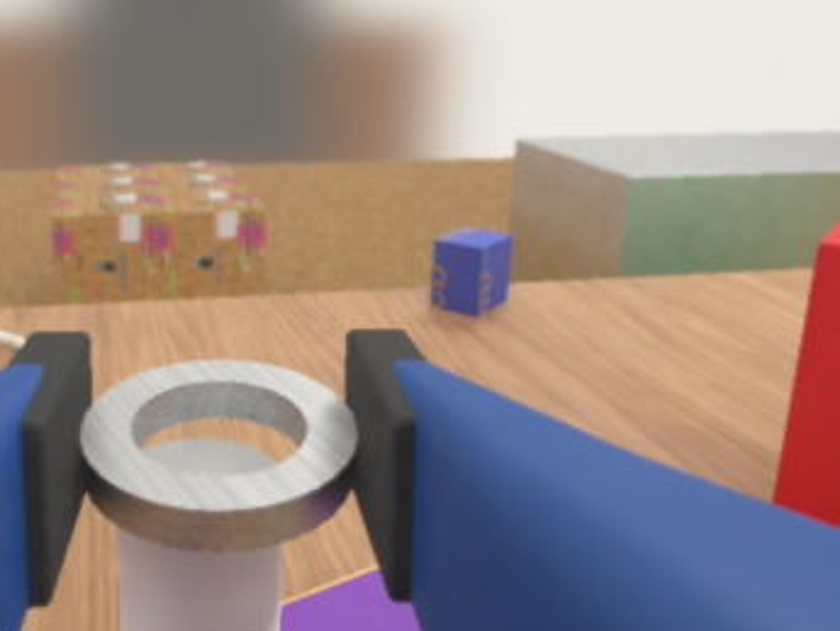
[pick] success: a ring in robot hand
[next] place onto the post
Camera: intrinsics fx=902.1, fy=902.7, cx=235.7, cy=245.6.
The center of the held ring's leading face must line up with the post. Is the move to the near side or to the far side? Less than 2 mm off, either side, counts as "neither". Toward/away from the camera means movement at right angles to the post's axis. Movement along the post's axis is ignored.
neither

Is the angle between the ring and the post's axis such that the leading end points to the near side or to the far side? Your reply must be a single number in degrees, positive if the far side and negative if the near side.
+5

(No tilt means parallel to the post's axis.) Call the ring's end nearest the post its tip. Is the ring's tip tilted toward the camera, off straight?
No.

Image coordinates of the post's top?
(199, 476)

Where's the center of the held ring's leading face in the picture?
(219, 464)

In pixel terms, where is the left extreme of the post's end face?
(115, 478)

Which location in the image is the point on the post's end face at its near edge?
(198, 523)

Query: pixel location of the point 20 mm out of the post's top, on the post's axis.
(198, 331)

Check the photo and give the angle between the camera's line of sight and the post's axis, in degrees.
60

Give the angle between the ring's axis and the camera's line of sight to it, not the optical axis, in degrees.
56

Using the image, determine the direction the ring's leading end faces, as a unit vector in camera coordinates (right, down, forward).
[-0.01, 0.94, 0.35]

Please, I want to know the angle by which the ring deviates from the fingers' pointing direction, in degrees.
80

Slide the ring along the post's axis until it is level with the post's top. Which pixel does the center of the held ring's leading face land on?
(219, 479)
